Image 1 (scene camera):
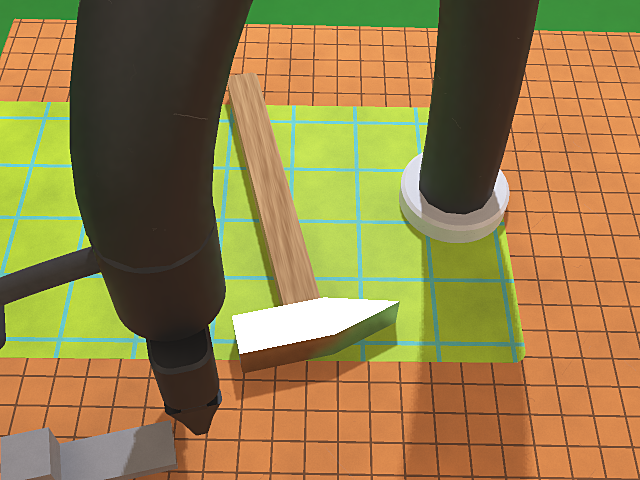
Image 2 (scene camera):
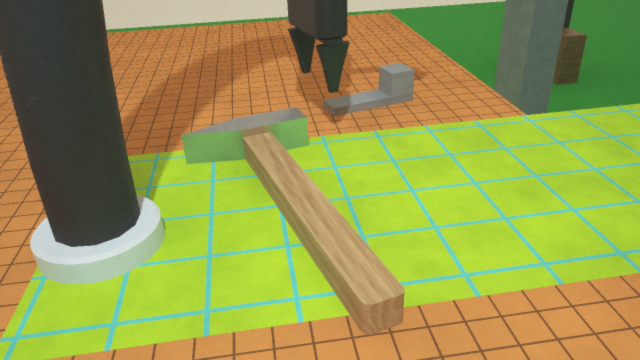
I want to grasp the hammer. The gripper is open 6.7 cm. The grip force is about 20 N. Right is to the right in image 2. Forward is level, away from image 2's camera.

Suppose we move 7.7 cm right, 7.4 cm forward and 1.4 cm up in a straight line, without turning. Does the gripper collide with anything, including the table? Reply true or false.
false
